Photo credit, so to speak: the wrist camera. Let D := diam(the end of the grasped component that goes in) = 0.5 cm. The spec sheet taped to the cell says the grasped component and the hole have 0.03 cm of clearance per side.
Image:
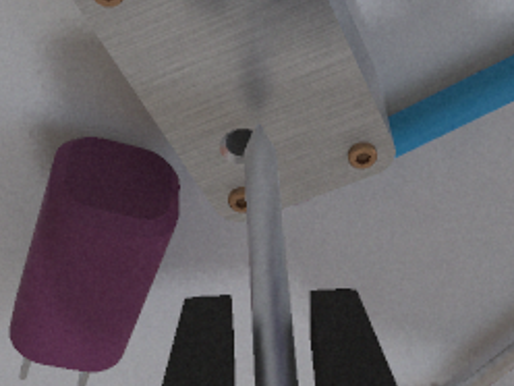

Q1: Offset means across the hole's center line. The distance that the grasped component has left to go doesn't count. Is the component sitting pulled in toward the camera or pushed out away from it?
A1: Pulled in toward the camera, 5 mm.
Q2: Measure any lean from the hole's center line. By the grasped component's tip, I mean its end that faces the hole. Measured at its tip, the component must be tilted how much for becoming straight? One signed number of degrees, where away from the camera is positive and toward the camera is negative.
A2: -2°
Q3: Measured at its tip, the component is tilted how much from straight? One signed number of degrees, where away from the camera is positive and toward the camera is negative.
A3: +2°
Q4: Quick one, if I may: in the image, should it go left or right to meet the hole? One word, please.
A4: left
